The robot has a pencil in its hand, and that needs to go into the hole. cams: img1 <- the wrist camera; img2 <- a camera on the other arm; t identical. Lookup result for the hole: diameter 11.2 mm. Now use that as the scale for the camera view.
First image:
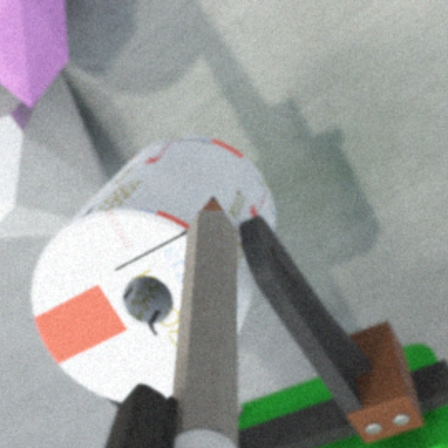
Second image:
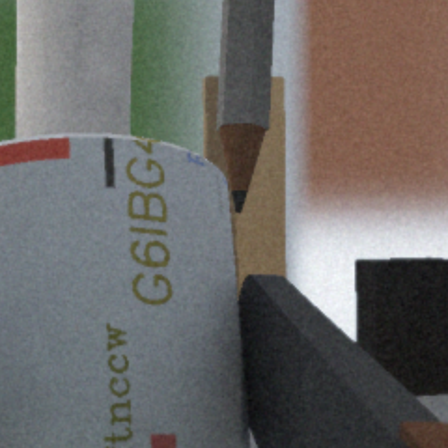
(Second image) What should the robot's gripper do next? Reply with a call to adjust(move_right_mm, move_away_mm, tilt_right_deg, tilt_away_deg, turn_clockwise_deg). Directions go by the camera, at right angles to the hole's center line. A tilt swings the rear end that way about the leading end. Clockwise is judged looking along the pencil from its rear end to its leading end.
adjust(-21.0, -18.0, -7, 9, 0)
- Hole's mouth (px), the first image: x=147, y=301
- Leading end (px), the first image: x=213, y=198
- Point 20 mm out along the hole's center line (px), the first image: x=122, y=341
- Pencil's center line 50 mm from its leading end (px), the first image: x=207, y=334
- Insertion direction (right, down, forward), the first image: [0.19, -0.49, 0.85]
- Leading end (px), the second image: x=238, y=212
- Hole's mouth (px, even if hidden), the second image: x=103, y=195
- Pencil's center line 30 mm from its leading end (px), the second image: x=246, y=39
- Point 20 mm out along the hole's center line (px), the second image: x=97, y=76
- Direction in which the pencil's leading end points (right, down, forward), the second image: [-0.07, 0.99, -0.15]
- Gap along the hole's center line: 1.9 mm
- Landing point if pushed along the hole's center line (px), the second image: x=239, y=223
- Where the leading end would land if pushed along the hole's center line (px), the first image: x=214, y=195
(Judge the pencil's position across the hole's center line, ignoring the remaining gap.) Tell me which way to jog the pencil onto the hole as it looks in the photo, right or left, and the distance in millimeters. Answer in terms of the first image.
Left, 14.4 millimeters
